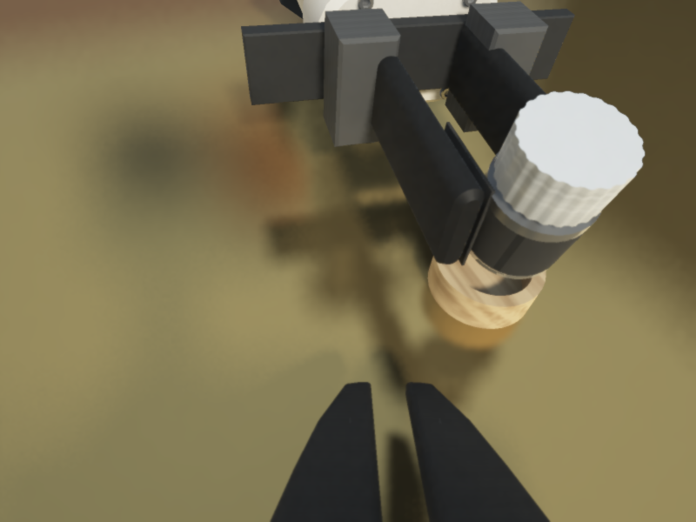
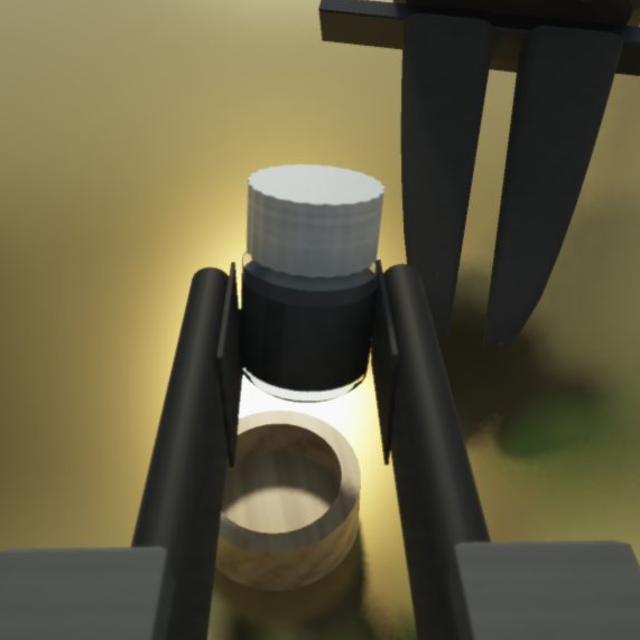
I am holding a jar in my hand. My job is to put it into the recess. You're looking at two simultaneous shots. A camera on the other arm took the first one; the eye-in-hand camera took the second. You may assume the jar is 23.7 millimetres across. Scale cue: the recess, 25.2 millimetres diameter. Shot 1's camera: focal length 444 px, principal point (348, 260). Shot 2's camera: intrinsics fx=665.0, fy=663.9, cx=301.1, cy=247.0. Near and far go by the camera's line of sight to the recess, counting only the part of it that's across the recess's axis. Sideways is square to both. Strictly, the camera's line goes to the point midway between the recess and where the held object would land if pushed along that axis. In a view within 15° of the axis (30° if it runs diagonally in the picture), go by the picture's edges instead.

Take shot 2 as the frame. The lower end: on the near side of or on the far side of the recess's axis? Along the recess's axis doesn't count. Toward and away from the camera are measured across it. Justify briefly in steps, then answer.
Shot 2: lower end at (302, 371), recess at (276, 473)
Shot 1: lower end at (507, 239), recess at (490, 260)
Let g be the gap along the axis, d the offset away from shot 2's camera, and s the offset to the right in shot 2
s ≈ 5.8 mm
In shot 2 it looks 17.4 mm out along the axis: 0.62 g + 0.79 d - 0.03 s = 17.4
In shot 1 it looks 6.5 mm out along the axis: 0.69 g - 0.5 d - 0.53 s = 6.5
Solving: g = 19.1 mm, d = 7.2 mm
=> Far side

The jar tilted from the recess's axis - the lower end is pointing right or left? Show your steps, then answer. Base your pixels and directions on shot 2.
Lower end at (302, 371)
30 mm back along its center line: (313, 219)
If it were straight, that would be at (299, 234)
The difference has a component of 15.6 px right
At about 6.08 px/mm, that's 15.6 / 6.08 = 2.6 mm
Its tail end leans asin(2.6 / 30) = 5° that way, so its lower end points left
=> Left

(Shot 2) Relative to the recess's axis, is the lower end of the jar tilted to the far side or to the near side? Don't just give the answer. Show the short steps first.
Lower end at (302, 371)
30 mm back along its center line: (313, 219)
If it were straight, that would be at (299, 234)
The difference has a component of 17.9 px to the far side
At about 3.17 px/mm, that's 17.9 / 3.17 = 5.6 mm
Its tail end leans asin(5.6 / 30) = 11° that way, so its lower end points to the near side
=> Near side
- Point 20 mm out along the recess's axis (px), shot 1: (513, 212)
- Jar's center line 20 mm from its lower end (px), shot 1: (540, 192)
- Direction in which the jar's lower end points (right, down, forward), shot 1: [-0.03, 0.45, 0.89]
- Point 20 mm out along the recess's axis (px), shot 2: (271, 399)
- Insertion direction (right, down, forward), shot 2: [0.02, 0.84, 0.55]
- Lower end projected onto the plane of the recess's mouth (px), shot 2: (304, 442)
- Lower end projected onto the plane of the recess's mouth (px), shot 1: (484, 284)
